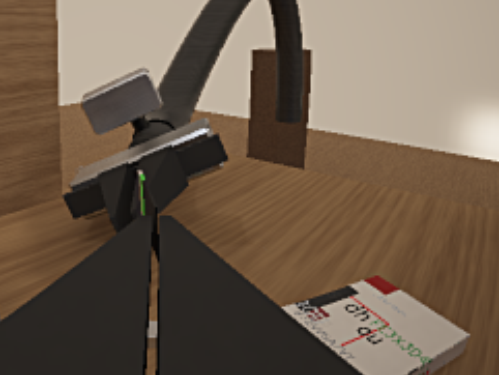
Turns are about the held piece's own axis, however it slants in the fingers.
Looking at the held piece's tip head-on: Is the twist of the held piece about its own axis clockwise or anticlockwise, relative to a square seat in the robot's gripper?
clockwise

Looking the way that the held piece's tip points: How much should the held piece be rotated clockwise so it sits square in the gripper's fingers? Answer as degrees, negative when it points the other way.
4

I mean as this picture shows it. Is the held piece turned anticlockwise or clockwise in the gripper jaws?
anticlockwise

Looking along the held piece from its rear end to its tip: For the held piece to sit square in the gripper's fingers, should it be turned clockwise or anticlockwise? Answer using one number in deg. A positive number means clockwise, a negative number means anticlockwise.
4
